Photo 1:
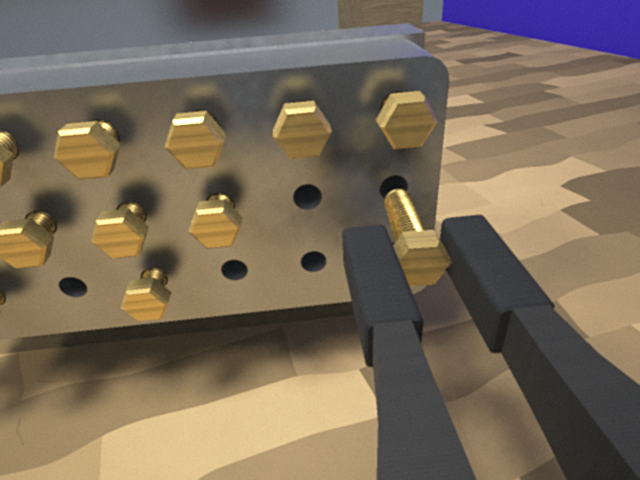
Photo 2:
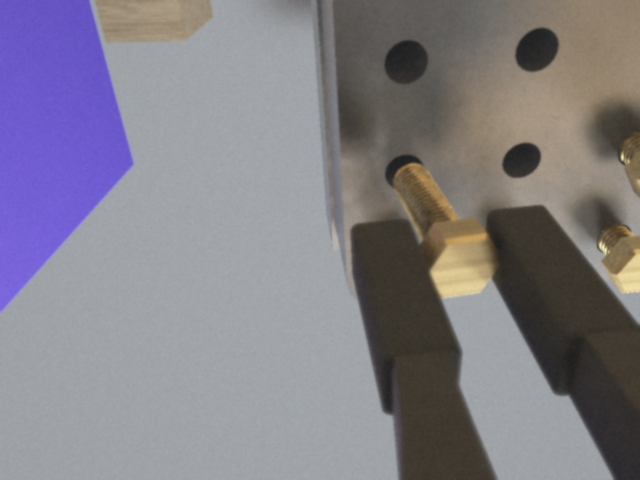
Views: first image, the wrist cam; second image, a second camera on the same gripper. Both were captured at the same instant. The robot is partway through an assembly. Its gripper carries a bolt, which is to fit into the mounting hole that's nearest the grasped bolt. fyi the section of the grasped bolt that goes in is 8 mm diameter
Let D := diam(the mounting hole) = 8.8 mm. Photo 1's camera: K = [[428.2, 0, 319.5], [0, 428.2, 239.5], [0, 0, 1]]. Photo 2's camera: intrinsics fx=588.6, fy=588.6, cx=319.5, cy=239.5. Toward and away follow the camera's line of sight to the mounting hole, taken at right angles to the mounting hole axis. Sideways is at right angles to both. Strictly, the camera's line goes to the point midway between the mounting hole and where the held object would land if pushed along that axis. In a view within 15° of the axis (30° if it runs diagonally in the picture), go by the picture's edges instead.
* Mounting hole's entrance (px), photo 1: (393, 188)
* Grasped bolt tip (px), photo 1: (397, 200)
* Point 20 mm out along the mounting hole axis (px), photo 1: (411, 222)
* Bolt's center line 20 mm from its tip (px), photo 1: (411, 238)
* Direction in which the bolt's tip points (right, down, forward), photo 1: [-0.02, -0.55, 0.83]
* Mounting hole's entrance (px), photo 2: (404, 172)
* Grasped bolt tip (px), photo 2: (410, 179)
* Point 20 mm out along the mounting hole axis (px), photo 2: (426, 220)
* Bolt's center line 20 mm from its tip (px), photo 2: (440, 230)
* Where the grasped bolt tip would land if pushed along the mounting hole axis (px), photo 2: (405, 167)
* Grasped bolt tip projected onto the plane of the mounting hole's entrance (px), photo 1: (393, 191)

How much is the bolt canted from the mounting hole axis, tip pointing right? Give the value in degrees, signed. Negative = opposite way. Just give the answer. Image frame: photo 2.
-3.3

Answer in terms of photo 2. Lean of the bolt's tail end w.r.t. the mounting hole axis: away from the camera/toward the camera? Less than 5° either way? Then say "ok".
ok

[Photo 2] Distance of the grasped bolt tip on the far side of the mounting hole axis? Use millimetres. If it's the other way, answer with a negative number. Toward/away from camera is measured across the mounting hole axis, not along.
-1.1

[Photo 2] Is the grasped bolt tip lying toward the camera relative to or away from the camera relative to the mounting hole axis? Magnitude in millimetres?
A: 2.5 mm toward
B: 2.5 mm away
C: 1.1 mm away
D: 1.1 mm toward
D

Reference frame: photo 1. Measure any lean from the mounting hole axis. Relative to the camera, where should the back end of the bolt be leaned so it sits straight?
Away from the camera
